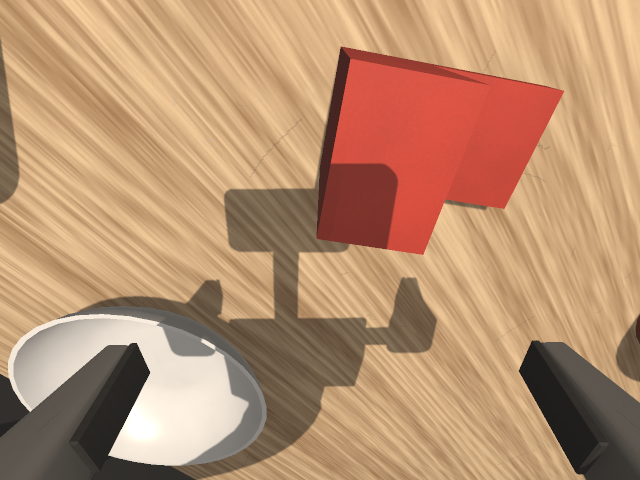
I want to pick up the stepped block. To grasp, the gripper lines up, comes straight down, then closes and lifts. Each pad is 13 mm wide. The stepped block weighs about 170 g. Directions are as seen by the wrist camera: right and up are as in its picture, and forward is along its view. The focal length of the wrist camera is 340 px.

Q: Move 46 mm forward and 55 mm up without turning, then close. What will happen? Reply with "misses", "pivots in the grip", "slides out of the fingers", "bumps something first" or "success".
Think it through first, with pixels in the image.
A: Open fingertips: (200, 192) and (457, 186)
Their height above the table: 35 mm
Way in: clear.
The fingers overlap it by 35 mm from their tips.
Width at the pads: 40 mm
Once gripped, the pads press on it about 10° from head-on.
Weight: about 170 g
Center of mass: (402, 139), 26 mm horizontally from the middle of where it's gripped
The pads can hold that.
Answer: success
